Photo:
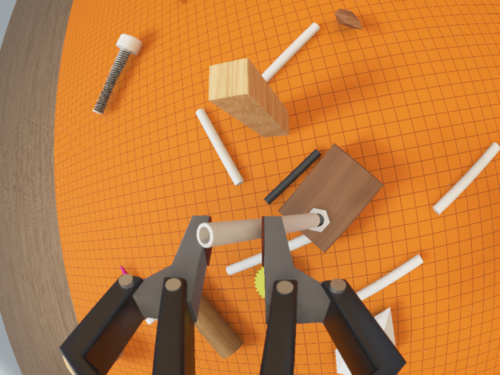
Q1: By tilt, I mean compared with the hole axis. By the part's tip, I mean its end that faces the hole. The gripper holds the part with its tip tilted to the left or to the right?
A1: The tip is tilted to the right.
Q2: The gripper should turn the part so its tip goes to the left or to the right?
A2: So the tip goes to the left.
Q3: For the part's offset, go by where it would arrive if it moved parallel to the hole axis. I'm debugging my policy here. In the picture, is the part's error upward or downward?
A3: Upward
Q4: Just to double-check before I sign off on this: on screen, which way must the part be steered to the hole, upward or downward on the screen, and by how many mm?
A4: Downward, 3 mm
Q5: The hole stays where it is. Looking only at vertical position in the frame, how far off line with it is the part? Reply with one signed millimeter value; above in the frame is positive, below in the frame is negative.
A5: +3 mm
